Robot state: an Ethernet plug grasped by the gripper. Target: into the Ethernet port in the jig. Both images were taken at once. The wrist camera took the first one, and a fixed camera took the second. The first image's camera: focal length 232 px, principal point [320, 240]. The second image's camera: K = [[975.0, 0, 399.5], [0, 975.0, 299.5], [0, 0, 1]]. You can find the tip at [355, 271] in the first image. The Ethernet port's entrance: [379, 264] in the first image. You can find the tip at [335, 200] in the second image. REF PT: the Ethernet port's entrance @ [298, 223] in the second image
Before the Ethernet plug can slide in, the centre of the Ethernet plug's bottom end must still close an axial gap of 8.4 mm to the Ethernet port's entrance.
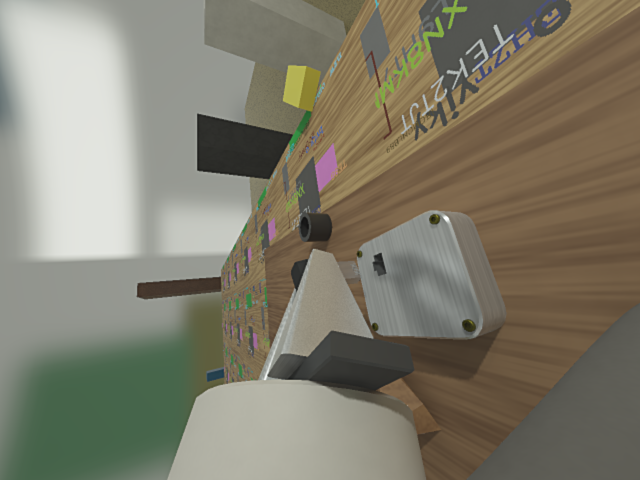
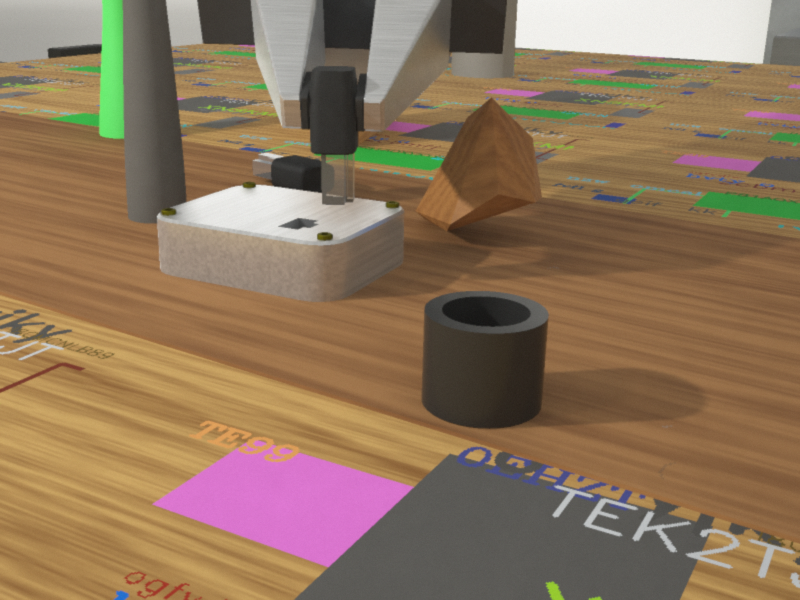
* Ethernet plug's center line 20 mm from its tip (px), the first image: [326, 274]
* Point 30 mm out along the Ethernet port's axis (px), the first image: [334, 267]
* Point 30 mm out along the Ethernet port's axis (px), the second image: [296, 124]
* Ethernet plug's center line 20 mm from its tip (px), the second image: [334, 132]
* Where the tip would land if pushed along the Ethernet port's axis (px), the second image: [335, 228]
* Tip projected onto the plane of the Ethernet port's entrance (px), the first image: [367, 270]
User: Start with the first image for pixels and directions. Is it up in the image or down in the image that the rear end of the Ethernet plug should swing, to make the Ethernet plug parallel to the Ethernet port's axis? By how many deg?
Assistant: 0°
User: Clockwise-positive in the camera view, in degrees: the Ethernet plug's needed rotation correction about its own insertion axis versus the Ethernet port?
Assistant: 23°
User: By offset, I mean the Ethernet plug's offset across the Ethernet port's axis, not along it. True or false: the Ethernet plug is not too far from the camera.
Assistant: False
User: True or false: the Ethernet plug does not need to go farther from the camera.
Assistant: True
